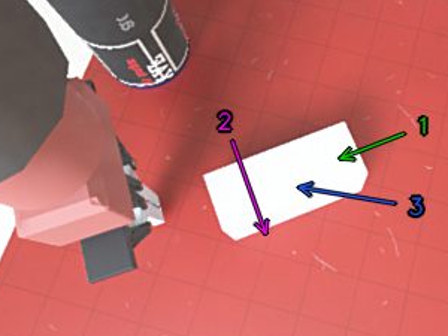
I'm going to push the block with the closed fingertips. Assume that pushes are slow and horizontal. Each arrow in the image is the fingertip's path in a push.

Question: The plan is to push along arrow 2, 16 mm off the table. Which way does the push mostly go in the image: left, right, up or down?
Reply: down

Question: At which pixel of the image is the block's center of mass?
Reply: (287, 183)

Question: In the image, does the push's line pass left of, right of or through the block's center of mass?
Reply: Left of it

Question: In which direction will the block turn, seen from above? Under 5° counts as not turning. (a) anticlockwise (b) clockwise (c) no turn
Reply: a
